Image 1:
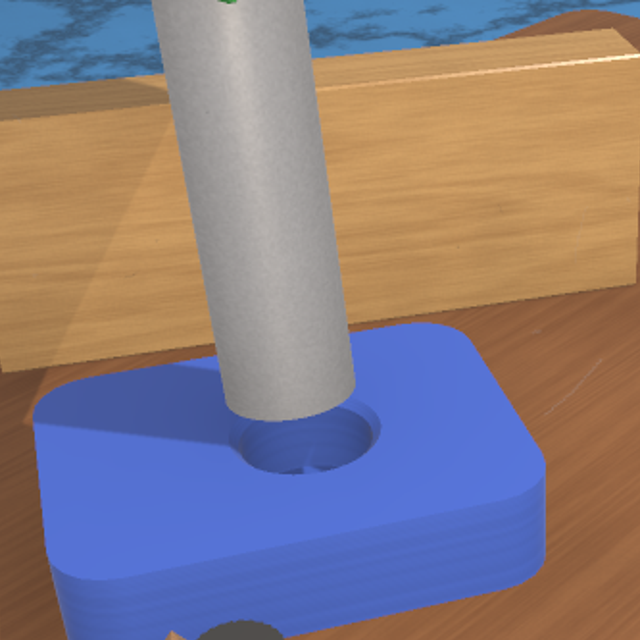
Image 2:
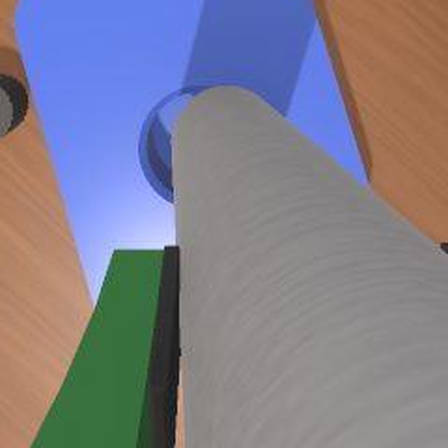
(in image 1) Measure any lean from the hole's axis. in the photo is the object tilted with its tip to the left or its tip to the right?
right
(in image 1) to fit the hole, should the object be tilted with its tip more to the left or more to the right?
left
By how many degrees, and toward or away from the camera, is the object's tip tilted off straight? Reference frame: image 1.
5 degrees, toward the camera.
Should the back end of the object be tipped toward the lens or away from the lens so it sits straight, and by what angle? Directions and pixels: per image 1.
Toward the lens, 5°
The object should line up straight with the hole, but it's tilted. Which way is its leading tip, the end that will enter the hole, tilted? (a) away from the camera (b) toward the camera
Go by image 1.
b
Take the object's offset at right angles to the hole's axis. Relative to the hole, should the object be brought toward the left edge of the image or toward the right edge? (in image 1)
It should be brought toward the right edge.
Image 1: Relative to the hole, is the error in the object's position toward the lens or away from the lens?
Away from the lens
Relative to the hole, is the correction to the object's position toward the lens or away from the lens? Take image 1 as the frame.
Toward the lens
